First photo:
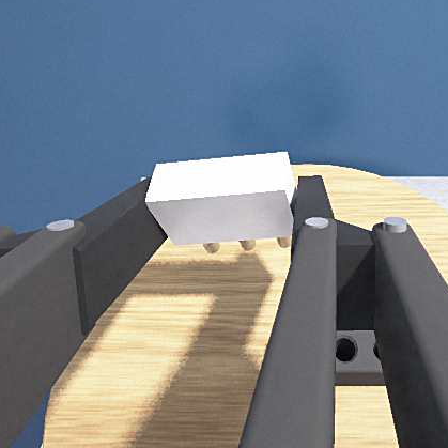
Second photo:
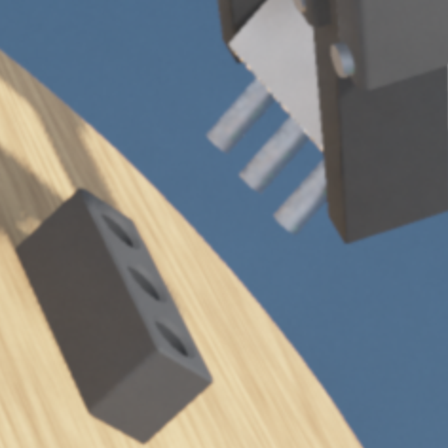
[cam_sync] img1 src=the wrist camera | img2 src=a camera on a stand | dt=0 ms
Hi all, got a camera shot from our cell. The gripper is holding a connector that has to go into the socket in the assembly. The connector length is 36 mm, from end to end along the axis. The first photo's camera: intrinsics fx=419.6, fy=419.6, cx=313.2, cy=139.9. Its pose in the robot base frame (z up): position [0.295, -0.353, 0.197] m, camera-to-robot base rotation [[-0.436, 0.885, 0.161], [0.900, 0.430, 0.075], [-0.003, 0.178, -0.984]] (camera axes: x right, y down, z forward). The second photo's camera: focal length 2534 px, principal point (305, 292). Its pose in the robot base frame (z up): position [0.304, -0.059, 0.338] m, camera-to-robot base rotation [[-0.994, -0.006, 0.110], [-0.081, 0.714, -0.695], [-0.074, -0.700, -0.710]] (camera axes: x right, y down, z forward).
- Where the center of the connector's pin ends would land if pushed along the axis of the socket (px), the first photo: (252, 261)
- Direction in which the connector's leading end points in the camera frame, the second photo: [-0.66, 0.73, 0.16]
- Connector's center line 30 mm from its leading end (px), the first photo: (222, 188)
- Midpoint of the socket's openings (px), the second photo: (146, 281)
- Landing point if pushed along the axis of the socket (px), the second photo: (199, 230)
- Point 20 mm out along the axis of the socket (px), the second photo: (246, 188)
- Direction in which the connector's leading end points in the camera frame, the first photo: [0.13, 0.69, 0.71]
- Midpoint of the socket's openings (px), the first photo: (344, 348)
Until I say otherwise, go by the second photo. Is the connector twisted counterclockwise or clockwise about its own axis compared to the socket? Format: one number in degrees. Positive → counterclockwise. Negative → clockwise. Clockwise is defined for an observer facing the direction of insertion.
0.6
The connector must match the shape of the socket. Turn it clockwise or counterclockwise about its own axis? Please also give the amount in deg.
Clockwise, 0.6 deg
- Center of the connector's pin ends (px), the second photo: (250, 183)
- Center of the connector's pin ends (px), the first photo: (248, 244)
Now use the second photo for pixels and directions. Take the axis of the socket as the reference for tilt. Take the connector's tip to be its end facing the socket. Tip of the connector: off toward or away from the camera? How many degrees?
Toward, 4.9°
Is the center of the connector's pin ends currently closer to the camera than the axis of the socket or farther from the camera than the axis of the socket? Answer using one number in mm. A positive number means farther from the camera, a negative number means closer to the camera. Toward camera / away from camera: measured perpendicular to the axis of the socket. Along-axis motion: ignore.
41
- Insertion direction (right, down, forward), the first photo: [0.00, 0.70, 0.71]
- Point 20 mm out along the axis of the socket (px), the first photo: (348, 322)
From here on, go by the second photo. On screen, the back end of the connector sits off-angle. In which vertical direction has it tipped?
Up
